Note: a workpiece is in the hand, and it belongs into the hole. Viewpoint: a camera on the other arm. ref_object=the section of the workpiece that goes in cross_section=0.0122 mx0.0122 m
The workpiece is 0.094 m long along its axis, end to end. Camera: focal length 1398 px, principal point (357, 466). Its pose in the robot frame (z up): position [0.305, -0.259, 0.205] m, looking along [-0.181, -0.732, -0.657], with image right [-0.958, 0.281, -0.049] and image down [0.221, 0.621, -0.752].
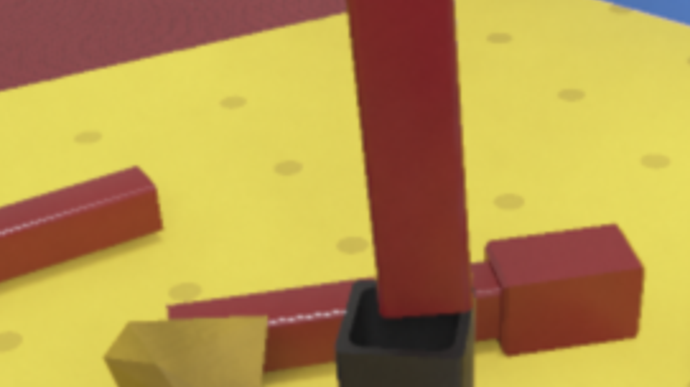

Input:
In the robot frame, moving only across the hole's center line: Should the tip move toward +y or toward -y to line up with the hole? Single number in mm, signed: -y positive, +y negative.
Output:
-2.5

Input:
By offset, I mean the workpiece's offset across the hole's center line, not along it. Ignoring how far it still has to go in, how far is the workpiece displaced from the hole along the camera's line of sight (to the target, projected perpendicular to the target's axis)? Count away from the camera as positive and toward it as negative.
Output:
+3.5 mm

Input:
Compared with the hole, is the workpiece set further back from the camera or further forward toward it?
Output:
Further back

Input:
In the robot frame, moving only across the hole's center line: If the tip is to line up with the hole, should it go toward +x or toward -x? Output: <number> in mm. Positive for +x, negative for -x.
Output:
3.6

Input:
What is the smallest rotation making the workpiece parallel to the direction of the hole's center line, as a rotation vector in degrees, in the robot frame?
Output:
[-3, -2, 0]

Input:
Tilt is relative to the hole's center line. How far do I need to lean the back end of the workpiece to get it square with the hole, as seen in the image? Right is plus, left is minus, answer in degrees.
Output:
3°

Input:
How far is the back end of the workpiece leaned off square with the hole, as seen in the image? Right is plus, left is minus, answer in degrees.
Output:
-3°

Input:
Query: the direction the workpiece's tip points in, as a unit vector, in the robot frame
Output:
[-0.04, 0.05, -1.00]

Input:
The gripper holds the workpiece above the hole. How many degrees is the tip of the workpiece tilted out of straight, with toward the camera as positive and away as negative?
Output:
+2°

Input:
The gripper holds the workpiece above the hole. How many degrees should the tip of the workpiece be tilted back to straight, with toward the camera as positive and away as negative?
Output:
-2°

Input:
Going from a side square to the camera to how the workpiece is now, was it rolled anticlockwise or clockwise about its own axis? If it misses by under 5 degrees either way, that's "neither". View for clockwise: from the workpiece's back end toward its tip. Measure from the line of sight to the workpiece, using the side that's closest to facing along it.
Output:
neither

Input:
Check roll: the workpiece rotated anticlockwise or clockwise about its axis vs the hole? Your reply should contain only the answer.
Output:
Anticlockwise

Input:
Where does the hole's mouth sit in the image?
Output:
(406, 317)

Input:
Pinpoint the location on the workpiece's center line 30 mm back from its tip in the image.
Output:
(407, 75)

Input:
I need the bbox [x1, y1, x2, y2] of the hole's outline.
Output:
[345, 285, 464, 352]

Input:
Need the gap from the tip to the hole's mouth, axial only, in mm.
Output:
2.1 mm

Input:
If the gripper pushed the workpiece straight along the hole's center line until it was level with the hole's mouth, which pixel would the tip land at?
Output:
(426, 302)

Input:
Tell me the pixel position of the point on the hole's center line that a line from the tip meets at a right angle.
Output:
(405, 304)

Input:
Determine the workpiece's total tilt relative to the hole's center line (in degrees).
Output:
4 degrees
